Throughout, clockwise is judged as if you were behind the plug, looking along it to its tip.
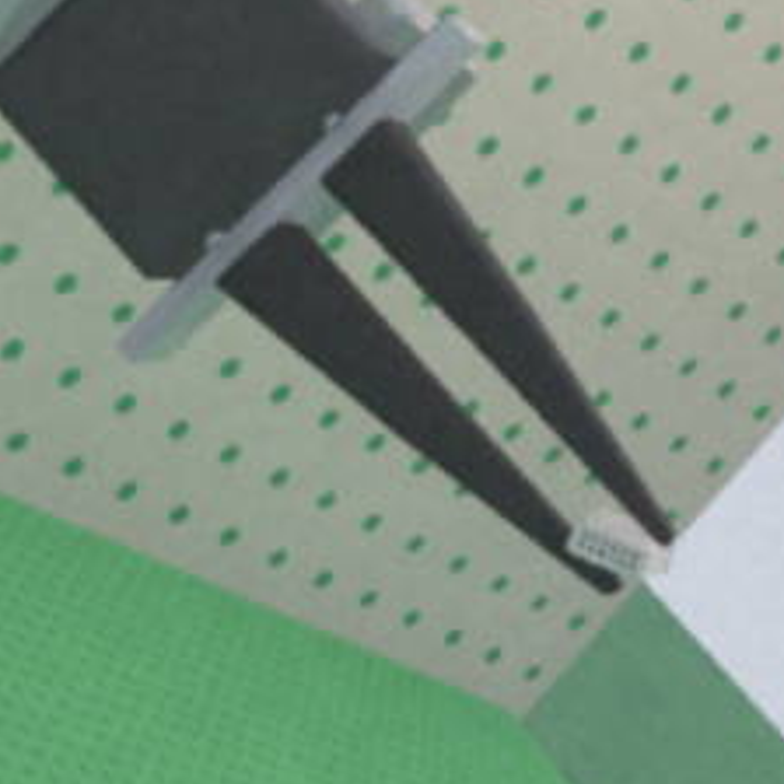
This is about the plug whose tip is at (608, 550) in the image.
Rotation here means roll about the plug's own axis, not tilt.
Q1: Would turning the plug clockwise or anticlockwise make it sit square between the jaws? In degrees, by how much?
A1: 25° anticlockwise
